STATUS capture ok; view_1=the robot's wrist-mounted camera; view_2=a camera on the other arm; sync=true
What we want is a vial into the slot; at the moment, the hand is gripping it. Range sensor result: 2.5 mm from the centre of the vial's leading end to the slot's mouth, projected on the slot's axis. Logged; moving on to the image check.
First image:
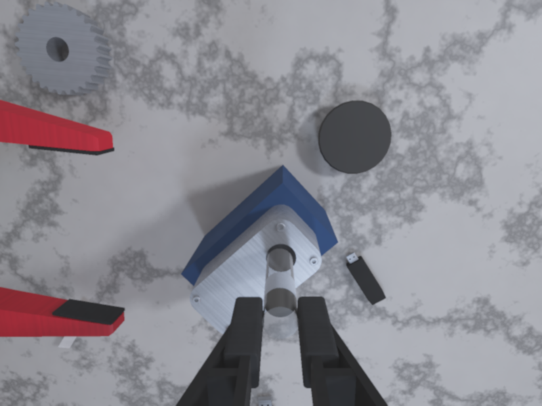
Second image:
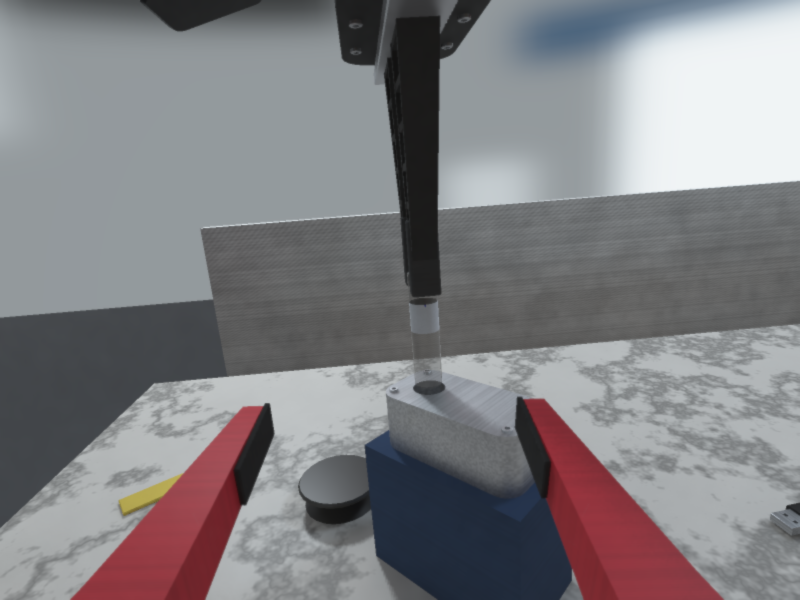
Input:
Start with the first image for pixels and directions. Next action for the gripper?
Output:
It's lined up and straight, so push it straight in.

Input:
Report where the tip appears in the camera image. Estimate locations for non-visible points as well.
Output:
x=279, y=259

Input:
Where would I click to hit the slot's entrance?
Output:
x=281, y=258

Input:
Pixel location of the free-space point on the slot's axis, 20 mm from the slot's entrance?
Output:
x=280, y=276

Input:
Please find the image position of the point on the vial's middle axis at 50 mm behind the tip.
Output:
x=280, y=316

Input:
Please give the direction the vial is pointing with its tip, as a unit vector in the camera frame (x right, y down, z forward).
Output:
[0.02, -0.26, 0.96]

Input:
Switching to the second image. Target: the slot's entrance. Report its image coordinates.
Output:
x=429, y=387

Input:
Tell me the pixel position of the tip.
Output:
x=428, y=383

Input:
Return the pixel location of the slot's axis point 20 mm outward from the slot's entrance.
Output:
x=426, y=348

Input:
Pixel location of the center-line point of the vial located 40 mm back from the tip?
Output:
x=423, y=302

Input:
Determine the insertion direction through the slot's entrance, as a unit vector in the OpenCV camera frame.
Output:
[0.07, 0.96, 0.26]

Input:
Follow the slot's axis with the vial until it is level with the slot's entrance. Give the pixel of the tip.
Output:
x=429, y=388

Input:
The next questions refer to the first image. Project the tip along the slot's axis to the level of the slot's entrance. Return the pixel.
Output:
x=279, y=257
